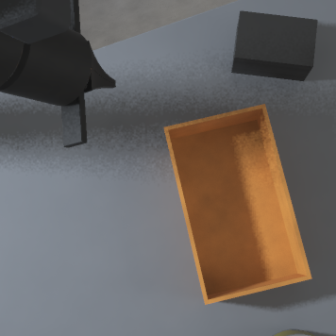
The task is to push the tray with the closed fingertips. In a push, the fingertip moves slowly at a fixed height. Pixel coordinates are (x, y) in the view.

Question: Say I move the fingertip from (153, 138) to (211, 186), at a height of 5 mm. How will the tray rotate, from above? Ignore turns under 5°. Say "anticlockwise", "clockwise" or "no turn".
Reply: clockwise
